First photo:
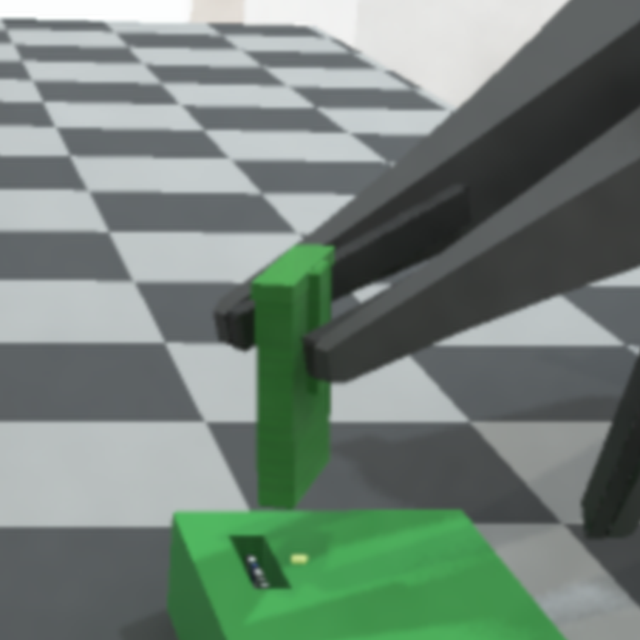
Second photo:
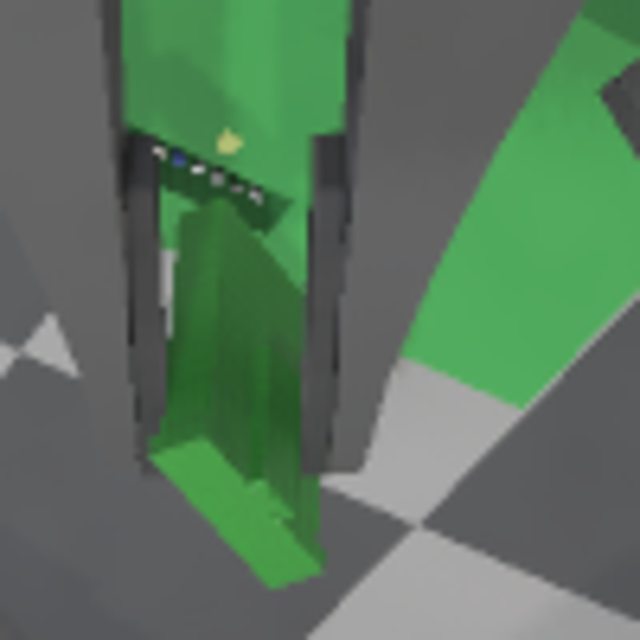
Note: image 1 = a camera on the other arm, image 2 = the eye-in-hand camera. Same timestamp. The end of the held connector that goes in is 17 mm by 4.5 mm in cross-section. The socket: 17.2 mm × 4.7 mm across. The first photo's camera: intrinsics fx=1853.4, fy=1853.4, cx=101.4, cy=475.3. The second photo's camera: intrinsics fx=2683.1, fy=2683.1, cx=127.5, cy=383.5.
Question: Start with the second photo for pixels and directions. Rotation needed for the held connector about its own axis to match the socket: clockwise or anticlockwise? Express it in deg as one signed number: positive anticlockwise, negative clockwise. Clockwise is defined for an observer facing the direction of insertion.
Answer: 28
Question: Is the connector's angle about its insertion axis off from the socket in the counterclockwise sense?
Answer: No.
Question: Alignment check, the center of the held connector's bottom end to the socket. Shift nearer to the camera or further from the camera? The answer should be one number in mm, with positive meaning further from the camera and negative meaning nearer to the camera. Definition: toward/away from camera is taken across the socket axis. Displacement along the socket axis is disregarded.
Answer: 0.4
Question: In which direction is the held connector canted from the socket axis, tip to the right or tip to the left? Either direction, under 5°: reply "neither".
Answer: neither
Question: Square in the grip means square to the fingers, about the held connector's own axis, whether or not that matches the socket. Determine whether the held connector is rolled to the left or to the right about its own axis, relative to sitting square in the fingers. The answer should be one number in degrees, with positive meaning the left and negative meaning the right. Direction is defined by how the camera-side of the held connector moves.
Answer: 31
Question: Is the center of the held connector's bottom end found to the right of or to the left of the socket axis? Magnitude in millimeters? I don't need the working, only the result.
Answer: 4.8 mm right
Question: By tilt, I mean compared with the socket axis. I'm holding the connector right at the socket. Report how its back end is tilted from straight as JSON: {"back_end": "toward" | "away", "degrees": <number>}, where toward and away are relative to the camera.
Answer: {"back_end": "away", "degrees": 4}
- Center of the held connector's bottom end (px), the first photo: (294, 483)
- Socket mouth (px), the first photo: (259, 561)
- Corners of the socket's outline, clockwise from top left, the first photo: (228, 535), (263, 534), (292, 588), (254, 589)
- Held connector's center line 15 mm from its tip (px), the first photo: (294, 366)
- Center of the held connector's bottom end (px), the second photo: (253, 266)
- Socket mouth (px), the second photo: (198, 180)
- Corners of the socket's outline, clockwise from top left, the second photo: (127, 123), (294, 201), (266, 236), (100, 159)
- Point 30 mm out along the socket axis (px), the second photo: (194, 417)
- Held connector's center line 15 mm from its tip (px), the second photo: (245, 396)
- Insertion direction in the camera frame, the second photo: [0.03, -0.69, 0.72]
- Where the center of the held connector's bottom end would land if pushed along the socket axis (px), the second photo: (252, 177)
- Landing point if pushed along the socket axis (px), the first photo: (287, 573)
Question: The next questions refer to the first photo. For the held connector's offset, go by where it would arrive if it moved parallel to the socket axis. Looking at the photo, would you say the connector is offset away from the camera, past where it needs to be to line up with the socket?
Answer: No
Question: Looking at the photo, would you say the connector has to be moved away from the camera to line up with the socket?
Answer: Yes
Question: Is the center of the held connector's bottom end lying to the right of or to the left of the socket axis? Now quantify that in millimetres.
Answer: 3.7 mm right
